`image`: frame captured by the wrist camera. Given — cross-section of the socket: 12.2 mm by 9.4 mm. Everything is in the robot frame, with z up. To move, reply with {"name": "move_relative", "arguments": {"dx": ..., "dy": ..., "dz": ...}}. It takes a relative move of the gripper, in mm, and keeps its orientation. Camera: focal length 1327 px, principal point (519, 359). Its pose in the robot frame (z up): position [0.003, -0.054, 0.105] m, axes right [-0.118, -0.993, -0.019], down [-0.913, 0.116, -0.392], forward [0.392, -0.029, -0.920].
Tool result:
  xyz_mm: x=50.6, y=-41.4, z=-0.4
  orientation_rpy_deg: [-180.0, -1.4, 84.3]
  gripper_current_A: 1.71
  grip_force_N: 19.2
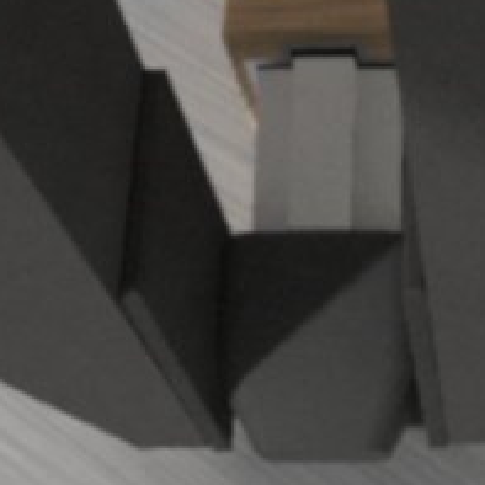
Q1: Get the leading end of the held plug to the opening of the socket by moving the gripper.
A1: {"name": "move_relative", "arguments": {"dx": 0.8, "dy": 0.2, "dz": -1.7}}
